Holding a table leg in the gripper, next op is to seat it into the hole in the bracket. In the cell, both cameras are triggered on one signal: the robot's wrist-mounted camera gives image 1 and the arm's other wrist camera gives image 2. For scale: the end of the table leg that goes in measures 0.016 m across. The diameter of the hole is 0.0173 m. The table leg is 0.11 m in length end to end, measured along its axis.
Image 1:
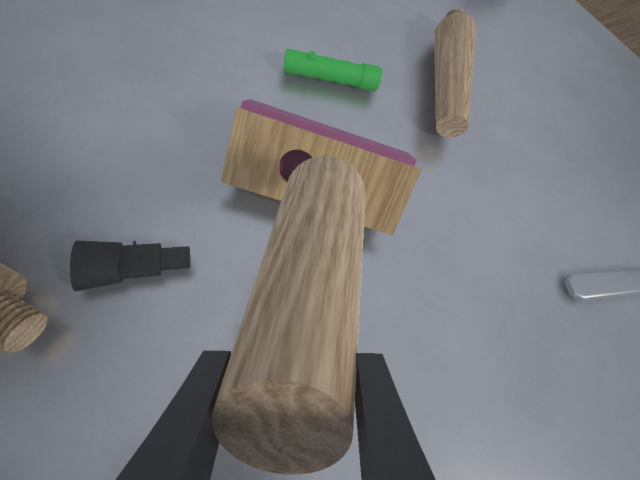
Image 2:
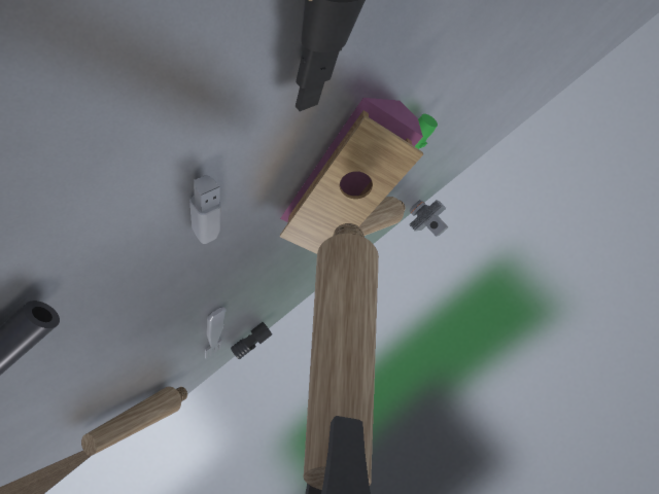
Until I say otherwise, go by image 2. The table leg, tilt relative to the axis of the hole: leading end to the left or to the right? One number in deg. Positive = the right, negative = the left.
1

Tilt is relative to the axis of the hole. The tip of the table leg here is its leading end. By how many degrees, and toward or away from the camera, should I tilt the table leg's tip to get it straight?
4 degrees, toward the camera.

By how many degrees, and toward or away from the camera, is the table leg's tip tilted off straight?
4 degrees, away from the camera.

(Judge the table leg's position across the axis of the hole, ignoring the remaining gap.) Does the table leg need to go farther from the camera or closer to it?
Closer to the camera, by 13.3 mm.

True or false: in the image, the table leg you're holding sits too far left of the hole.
True

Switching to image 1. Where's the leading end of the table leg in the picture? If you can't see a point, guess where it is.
x=327, y=181

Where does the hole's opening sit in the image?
x=297, y=168

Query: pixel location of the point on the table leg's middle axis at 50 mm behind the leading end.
x=318, y=234

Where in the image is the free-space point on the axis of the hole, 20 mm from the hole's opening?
x=294, y=179

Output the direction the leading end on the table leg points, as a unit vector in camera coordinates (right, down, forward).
[0.07, -0.44, 0.90]

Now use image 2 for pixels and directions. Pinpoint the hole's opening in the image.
x=356, y=185

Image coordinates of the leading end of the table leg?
x=348, y=235

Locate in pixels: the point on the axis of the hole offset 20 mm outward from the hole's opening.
x=356, y=209

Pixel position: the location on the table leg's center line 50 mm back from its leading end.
x=345, y=311

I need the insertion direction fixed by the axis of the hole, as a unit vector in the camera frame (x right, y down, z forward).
[0.04, -0.69, 0.72]

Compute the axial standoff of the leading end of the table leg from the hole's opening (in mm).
24.0 mm

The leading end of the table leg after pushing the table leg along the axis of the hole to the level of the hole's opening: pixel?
x=348, y=206

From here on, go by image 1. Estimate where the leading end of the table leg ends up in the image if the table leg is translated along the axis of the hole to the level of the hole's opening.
x=327, y=168

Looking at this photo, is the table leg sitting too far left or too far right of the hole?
It's sitting too far right.
